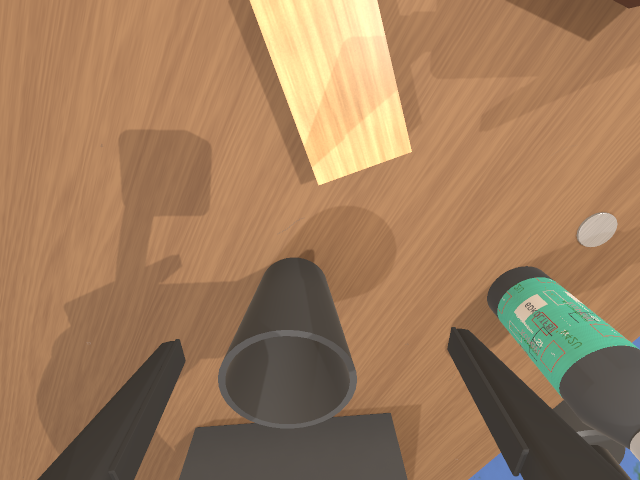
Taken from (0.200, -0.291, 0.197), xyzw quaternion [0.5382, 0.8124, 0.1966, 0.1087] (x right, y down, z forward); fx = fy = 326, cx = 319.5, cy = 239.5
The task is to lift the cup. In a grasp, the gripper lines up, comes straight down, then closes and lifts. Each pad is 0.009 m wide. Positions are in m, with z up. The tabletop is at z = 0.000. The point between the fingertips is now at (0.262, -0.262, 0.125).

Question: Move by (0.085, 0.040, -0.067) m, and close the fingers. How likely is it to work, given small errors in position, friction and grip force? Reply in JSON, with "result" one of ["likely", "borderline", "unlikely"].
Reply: {"result": "unlikely"}

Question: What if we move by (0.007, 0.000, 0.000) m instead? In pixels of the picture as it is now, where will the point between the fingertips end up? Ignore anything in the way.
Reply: (308, 359)

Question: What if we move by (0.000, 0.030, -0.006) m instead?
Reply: (400, 355)
